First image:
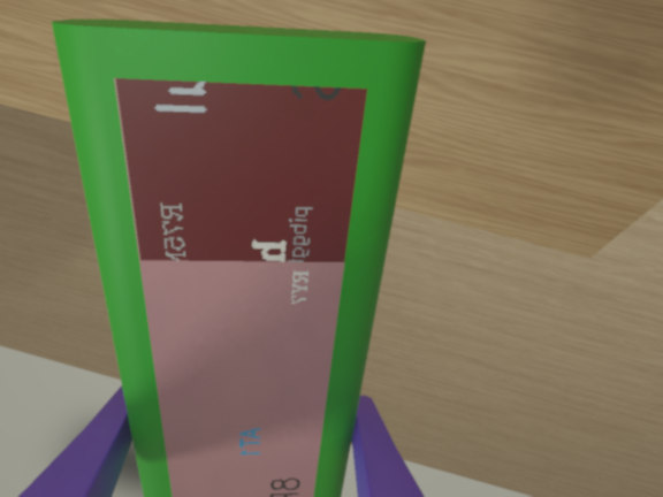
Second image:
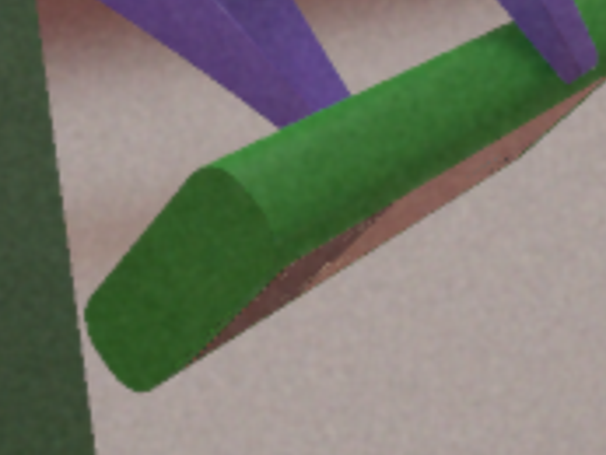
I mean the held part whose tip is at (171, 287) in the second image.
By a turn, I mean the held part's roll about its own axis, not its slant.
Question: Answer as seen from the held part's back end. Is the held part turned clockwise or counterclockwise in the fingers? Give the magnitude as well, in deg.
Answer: Clockwise, 4.9°

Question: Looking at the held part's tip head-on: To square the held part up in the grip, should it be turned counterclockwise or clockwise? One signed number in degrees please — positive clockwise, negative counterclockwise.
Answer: 4.9
